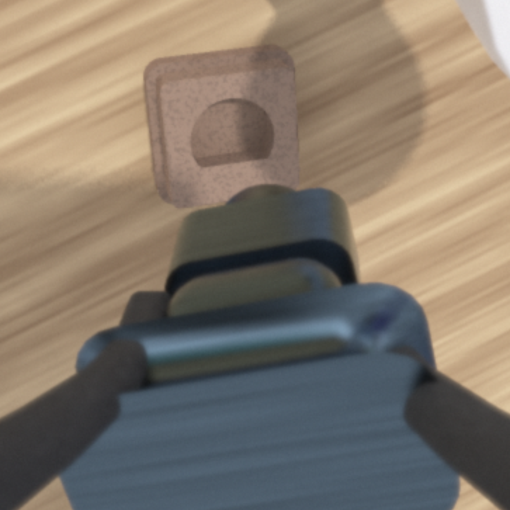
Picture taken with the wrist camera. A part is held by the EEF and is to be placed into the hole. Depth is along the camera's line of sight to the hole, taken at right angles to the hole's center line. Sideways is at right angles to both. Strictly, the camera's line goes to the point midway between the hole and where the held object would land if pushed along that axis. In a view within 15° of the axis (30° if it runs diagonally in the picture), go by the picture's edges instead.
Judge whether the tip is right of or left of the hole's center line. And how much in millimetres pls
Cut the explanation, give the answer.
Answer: left, 2.9 mm
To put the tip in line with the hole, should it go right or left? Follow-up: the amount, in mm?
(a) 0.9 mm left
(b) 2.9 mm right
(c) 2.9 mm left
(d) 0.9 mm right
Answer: b
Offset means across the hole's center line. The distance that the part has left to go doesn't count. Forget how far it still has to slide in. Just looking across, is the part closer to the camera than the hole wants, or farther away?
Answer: closer
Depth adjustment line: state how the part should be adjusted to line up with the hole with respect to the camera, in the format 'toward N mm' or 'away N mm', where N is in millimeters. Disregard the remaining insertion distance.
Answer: away 4.5 mm
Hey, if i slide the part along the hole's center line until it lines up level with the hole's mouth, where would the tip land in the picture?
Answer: [211, 129]
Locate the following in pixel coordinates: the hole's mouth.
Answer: [232, 139]
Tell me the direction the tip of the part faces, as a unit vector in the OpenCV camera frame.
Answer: [0.04, -0.40, 0.91]
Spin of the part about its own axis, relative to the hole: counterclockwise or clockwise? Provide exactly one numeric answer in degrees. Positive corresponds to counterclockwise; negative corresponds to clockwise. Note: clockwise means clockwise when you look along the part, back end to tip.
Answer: 10
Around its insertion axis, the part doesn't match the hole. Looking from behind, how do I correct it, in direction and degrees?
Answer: Clockwise by 10°
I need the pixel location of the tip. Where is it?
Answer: [269, 228]
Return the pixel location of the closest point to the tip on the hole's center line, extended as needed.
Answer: [296, 239]
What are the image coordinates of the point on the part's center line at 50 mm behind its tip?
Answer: [256, 434]
